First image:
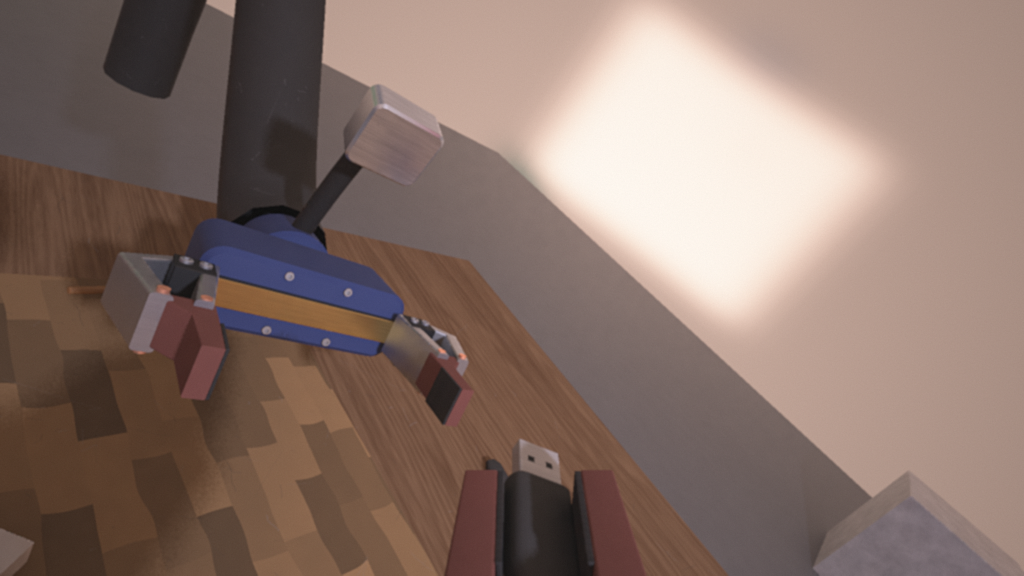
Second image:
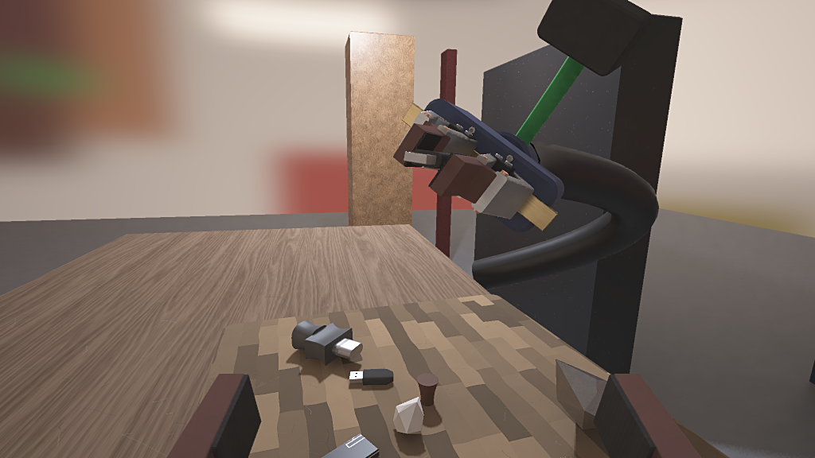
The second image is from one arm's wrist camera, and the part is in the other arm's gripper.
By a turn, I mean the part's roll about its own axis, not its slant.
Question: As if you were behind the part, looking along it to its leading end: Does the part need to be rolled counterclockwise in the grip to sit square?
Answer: yes

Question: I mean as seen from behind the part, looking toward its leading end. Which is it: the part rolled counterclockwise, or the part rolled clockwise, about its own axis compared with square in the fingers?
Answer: clockwise
